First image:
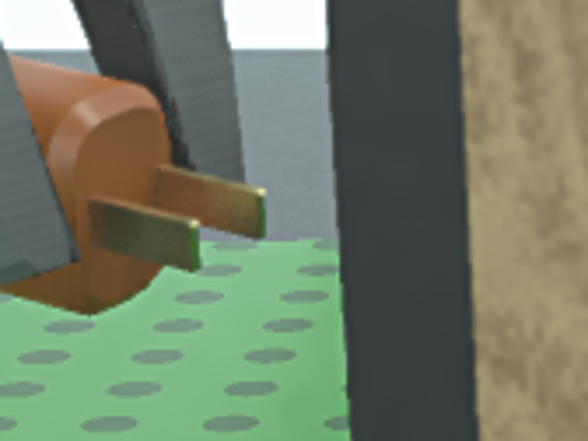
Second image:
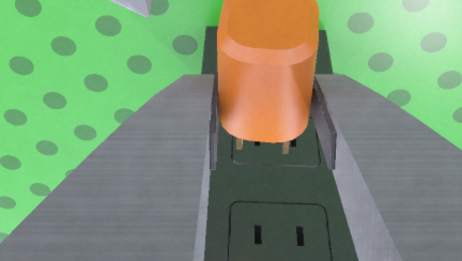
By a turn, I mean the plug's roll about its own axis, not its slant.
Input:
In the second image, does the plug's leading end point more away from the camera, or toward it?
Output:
away

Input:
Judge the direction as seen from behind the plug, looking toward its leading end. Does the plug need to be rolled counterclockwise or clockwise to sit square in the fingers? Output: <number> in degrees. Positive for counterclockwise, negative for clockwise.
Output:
6.6

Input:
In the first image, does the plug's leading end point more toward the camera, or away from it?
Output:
toward
